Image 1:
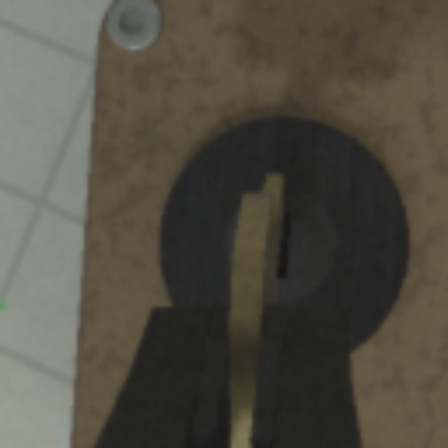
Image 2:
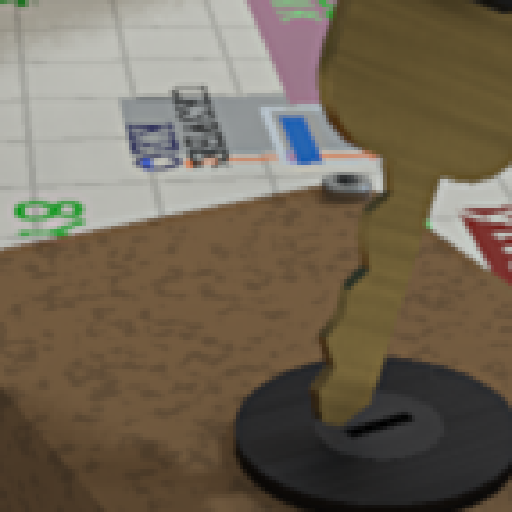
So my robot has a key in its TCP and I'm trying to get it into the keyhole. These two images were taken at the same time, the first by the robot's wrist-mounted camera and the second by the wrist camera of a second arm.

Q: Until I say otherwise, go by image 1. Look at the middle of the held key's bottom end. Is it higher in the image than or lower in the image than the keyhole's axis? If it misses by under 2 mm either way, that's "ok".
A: Higher
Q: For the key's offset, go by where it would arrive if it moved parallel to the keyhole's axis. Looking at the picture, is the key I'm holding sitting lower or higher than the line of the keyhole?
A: higher
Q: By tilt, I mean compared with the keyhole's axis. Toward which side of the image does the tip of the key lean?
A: Left
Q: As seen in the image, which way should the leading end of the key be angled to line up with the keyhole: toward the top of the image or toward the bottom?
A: bottom
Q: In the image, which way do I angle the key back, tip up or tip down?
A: Tip down
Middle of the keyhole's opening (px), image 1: [280, 244]
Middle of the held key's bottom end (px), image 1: [275, 186]
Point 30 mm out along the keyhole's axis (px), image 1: [212, 231]
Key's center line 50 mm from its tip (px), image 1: [248, 390]
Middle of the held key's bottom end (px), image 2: [327, 422]
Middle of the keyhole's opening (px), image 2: [379, 425]
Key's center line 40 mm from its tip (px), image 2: [444, 49]
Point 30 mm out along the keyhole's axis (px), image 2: [389, 163]
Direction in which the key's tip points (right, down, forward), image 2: [-0.31, 0.95, 0.07]
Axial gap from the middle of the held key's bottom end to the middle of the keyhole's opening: 2.5 mm
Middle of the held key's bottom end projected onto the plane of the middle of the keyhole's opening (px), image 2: [326, 443]
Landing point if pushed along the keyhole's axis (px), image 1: [280, 188]
